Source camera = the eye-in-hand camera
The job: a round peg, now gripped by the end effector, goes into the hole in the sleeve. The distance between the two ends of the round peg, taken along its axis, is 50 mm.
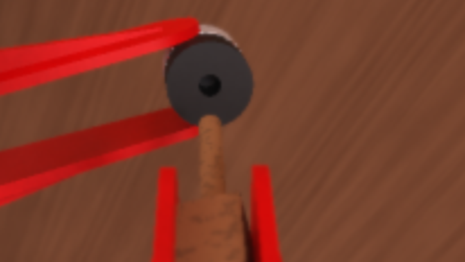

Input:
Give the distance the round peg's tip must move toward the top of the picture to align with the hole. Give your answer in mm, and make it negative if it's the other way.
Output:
1.2
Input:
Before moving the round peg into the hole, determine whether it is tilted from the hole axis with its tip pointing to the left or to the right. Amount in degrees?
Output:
Right, 4°
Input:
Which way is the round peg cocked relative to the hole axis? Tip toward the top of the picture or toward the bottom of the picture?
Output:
Up
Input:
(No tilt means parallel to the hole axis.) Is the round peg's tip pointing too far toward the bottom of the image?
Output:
No
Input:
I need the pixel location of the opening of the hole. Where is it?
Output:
[210, 85]
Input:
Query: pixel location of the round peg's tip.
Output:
[210, 125]
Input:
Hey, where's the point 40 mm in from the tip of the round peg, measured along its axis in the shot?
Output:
[216, 253]
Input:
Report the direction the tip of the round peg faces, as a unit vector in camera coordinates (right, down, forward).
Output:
[-0.06, -0.54, 0.84]
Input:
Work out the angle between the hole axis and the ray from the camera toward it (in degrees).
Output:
13°
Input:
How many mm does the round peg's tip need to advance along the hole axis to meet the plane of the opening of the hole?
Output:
Unclear when looking along the axis: about 17 to 38 mm. A side view would settle it.
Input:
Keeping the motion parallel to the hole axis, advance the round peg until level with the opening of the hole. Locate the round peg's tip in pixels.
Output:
[199, 91]
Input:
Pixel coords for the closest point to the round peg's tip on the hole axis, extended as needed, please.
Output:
[222, 118]
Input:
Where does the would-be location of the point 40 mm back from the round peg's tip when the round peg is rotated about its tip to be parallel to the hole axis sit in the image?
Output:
[233, 197]
